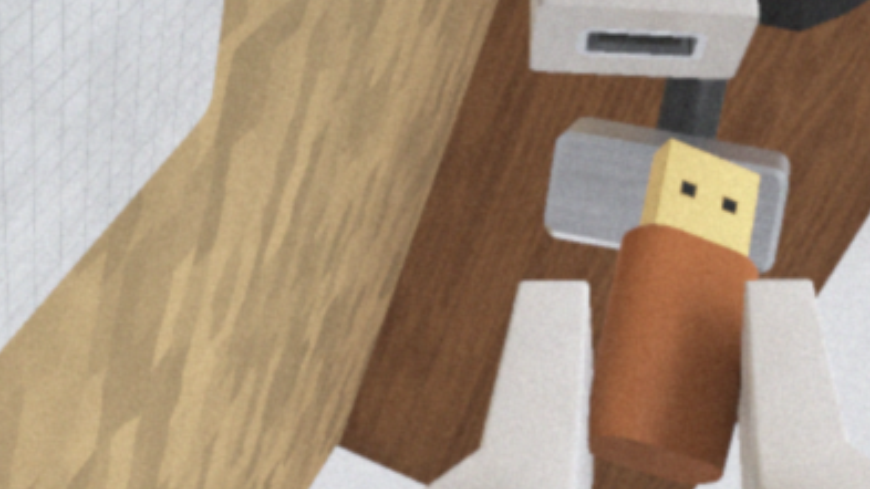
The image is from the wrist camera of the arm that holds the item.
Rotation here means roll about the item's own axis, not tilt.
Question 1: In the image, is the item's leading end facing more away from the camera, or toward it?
away
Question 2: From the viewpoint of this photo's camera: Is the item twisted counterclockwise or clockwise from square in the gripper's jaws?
clockwise
